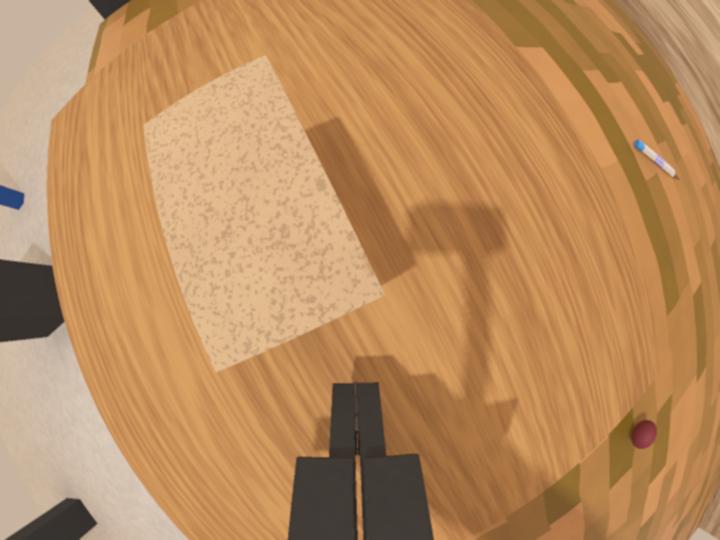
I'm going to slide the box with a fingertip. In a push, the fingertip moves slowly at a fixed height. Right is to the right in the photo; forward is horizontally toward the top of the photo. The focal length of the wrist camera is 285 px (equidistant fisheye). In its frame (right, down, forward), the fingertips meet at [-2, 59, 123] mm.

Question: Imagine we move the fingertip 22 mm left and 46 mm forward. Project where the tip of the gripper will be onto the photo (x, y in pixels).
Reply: [306, 299]

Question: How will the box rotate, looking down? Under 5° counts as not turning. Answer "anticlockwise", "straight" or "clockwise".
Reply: straight

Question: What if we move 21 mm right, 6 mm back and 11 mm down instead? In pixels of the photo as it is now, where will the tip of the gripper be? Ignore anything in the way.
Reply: [396, 398]

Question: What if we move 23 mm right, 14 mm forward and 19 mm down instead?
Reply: [399, 358]
